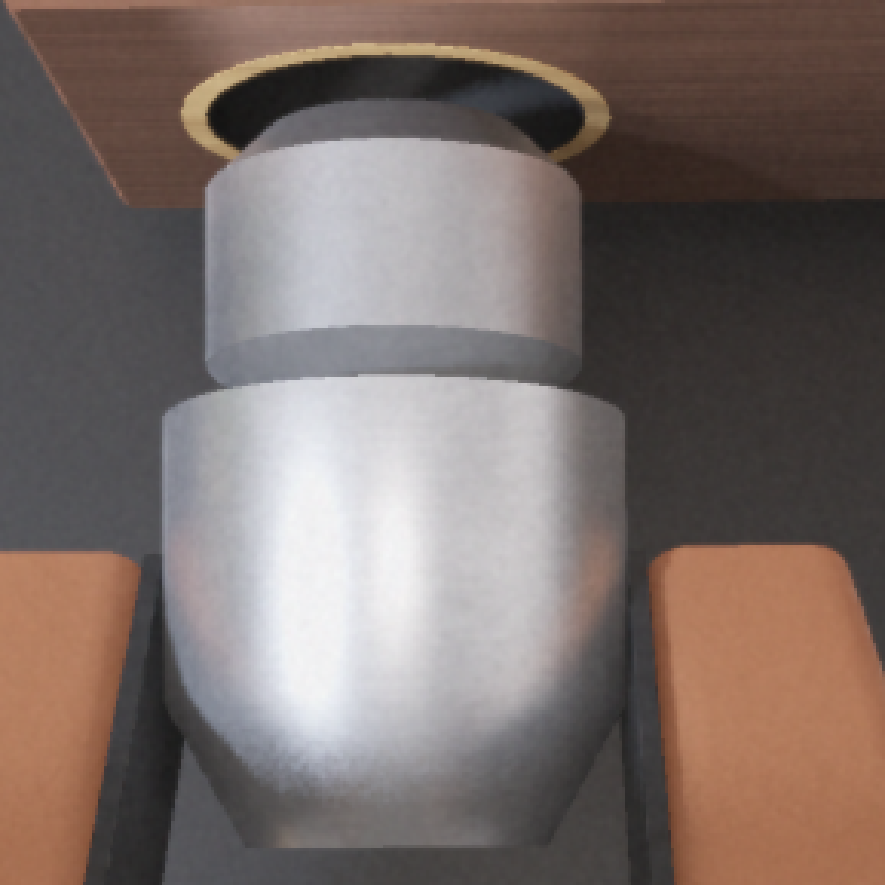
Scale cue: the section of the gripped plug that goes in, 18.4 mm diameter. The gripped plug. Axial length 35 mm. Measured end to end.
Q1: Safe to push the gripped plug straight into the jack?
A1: Yes. It's lined up and straight, so push it straight in.
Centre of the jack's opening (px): (396, 121)
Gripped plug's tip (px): (393, 142)
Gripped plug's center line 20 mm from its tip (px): (395, 545)
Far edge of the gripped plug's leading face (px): (393, 181)
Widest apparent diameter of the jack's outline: 379 px
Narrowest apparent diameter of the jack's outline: 124 px
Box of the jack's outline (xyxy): [205, 53, 584, 178]
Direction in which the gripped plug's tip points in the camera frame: [-0.01, -1.00, 0.06]
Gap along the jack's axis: 1 mm
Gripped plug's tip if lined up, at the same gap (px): (396, 142)
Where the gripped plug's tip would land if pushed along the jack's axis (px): (393, 121)
